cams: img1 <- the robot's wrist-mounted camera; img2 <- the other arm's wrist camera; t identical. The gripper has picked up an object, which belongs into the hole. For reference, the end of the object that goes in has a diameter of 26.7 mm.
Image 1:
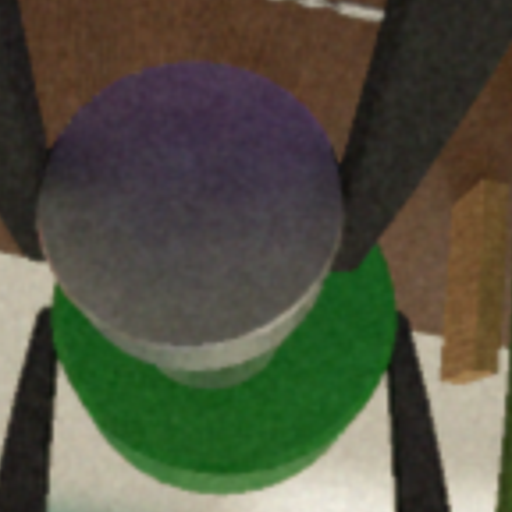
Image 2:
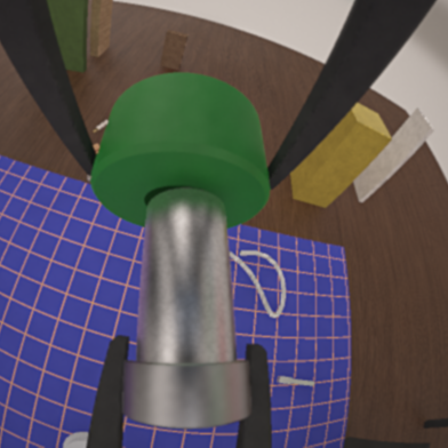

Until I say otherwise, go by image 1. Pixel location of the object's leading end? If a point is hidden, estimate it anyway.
(210, 318)
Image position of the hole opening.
(222, 299)
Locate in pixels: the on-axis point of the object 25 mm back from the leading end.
(205, 286)
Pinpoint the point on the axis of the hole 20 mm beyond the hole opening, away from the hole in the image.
(224, 257)
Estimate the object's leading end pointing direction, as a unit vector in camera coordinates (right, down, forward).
[0.01, 0.28, 0.96]
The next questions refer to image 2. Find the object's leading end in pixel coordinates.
(186, 207)
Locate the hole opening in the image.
(180, 204)
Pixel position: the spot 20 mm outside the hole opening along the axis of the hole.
(176, 256)
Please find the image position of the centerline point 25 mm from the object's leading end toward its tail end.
(186, 276)
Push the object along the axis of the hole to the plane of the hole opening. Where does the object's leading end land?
(186, 198)
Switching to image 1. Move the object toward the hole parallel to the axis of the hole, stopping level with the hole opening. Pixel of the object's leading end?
(210, 324)
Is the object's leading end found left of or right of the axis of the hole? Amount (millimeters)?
Left, 2 mm
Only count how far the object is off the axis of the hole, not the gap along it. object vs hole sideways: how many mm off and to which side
2 mm, left
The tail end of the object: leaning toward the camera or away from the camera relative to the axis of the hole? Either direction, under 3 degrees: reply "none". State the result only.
Toward
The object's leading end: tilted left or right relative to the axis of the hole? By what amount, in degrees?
Right, 2 degrees
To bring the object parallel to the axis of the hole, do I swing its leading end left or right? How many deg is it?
Left, 2 degrees
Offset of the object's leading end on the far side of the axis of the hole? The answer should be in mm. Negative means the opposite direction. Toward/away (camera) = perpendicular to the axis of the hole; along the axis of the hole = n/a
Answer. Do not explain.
-5
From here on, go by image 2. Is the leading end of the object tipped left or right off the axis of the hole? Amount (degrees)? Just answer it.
Left, 3 degrees
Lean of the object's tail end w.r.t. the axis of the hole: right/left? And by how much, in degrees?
Right, 3 degrees
